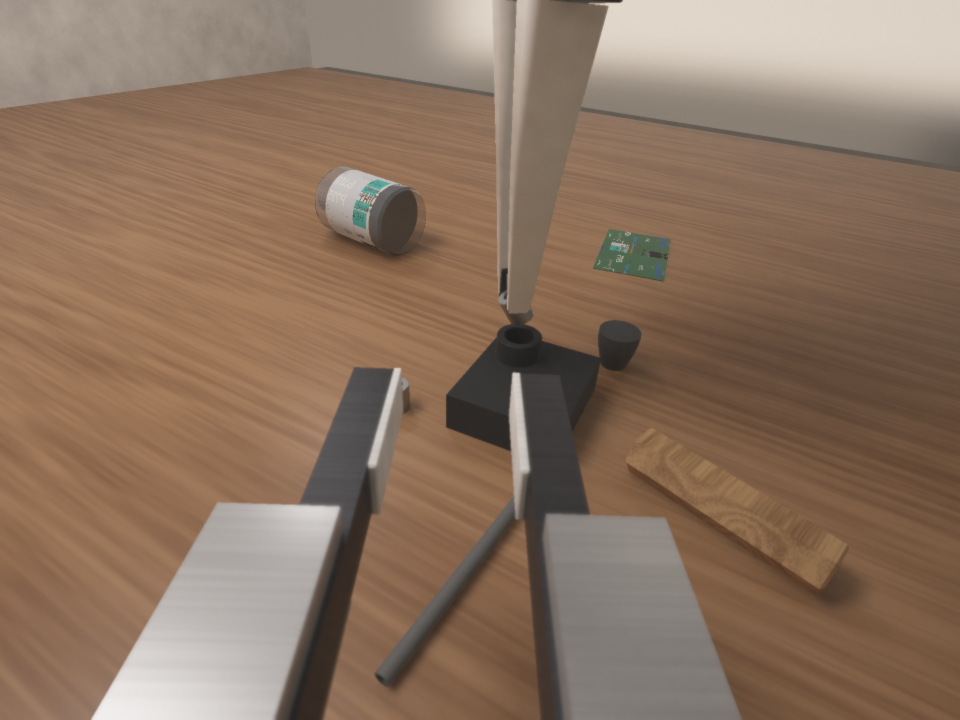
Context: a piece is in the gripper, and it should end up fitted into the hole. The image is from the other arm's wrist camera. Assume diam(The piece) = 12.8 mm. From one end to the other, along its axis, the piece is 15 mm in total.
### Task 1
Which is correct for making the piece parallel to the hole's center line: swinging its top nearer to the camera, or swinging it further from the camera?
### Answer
Further
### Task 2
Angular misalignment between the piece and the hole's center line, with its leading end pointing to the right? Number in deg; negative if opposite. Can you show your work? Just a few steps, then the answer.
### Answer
Leading end at (522, 317)
10 mm back along its center line: (513, 302)
If it were straight, that would be at (524, 300)
The difference has a component of 10.0 px to the left
At about 2.04 px/mm, that's 10.0 / 2.04 = 4.9 mm
Its top leans asin(4.9 / 10) = 29° that way, so its leading end points to the right
=> +29
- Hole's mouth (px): (519, 335)
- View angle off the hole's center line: 58°
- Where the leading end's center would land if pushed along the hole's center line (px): (520, 336)
